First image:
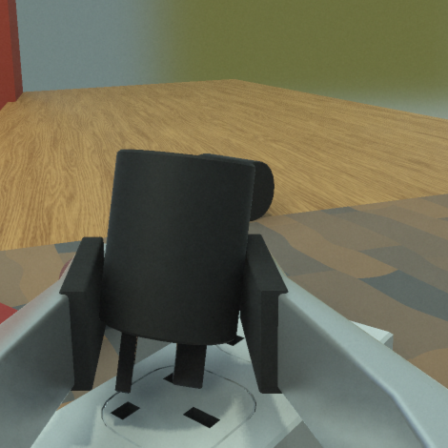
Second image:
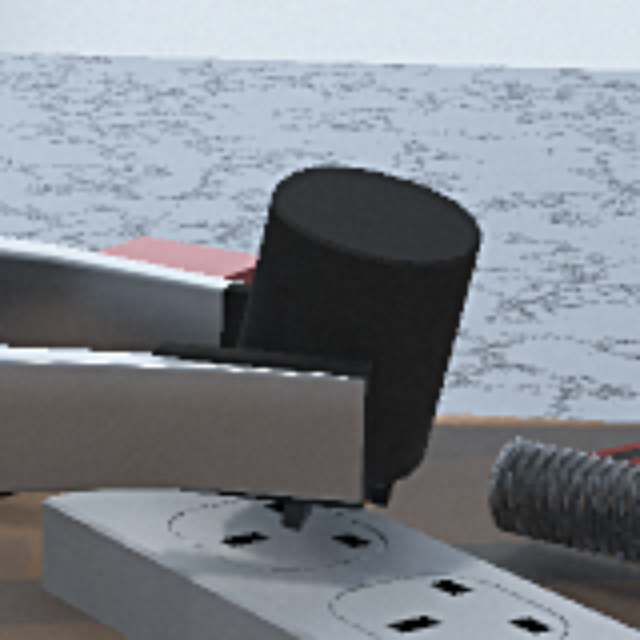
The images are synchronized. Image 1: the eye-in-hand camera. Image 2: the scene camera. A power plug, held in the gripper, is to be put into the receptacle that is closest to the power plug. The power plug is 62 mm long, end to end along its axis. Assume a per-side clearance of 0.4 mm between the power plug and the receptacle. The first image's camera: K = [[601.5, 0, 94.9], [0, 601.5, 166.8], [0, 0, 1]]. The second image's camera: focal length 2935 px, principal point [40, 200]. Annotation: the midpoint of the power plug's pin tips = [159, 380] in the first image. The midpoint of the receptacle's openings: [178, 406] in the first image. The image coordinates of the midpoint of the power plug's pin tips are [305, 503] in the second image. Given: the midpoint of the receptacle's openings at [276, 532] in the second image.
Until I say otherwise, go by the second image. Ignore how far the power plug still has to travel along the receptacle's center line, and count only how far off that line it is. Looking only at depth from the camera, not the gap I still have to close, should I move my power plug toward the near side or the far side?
Toward the near side.
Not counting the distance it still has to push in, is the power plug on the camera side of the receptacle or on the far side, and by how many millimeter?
On the far side, 4 mm.
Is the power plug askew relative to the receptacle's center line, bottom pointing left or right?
Left
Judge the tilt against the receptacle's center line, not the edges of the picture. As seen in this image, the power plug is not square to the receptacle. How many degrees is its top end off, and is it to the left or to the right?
11.0 degrees, to the right
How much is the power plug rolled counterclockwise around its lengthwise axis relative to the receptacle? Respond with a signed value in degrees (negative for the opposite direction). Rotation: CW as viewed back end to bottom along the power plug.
+39.4
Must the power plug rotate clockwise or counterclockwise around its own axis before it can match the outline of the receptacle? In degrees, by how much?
39.4° clockwise
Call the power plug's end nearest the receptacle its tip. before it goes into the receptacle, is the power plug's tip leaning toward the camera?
no
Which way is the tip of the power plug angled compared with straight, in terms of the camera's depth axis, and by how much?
Away from the camera, 11.6°
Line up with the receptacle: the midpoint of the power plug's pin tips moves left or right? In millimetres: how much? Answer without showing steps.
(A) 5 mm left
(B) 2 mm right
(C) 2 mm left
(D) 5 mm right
A
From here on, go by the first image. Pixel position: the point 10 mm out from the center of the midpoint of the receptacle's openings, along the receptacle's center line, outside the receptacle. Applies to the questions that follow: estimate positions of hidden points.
[177, 372]
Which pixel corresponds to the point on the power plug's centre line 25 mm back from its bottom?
[170, 291]
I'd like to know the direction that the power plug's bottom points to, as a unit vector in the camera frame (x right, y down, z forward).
[-0.12, 0.99, -0.01]
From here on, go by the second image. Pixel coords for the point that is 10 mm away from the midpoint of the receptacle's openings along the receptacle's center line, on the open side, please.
[277, 482]
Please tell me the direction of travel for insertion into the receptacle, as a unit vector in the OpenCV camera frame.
[0.00, 0.97, 0.22]
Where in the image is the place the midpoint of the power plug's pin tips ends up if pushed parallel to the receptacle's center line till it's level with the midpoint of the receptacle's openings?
[305, 527]
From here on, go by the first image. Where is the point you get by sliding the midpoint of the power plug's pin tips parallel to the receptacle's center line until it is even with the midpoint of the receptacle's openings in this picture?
[160, 396]
